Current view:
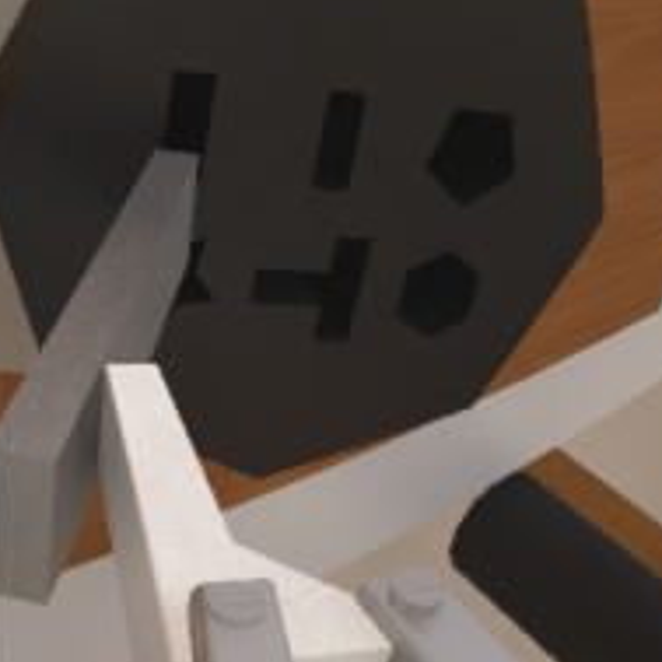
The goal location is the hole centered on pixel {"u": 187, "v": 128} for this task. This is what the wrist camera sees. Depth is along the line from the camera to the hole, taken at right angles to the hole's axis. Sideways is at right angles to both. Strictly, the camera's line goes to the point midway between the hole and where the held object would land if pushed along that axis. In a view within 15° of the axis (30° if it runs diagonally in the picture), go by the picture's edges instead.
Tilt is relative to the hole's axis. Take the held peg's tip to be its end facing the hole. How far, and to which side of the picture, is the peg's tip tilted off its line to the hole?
18° to the right
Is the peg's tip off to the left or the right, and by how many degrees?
The right, 18°
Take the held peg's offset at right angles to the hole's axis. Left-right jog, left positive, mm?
-9 mm
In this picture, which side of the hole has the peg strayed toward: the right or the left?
It has strayed toward the left.
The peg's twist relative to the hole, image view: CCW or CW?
CCW
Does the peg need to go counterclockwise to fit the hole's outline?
No
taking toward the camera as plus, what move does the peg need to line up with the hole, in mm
+7 mm
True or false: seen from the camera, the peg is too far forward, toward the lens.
False
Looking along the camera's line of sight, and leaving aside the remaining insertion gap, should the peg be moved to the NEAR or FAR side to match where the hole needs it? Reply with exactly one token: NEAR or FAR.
NEAR
